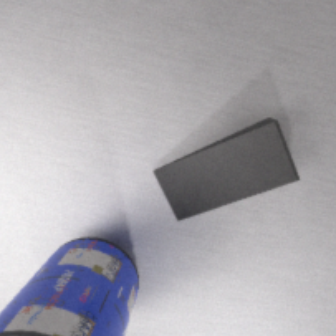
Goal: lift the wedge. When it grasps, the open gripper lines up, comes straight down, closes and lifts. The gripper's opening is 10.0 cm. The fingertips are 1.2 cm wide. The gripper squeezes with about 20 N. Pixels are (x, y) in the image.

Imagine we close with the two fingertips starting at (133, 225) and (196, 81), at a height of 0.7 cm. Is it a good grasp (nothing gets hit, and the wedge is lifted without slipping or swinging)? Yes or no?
No
